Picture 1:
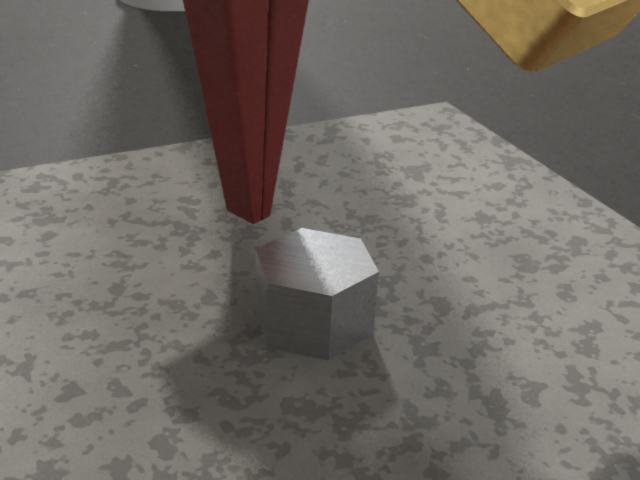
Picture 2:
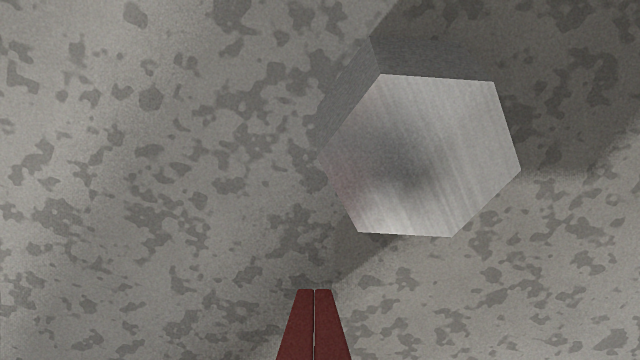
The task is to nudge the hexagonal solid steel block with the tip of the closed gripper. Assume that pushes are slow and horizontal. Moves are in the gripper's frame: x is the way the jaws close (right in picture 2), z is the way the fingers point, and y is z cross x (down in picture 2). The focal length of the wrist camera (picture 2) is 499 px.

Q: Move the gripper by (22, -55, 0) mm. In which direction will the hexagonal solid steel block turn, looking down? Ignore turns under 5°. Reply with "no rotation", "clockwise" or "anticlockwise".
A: no rotation

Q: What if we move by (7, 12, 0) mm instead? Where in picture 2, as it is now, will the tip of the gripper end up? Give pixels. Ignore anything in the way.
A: (334, 331)

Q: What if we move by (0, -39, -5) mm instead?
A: (315, 216)
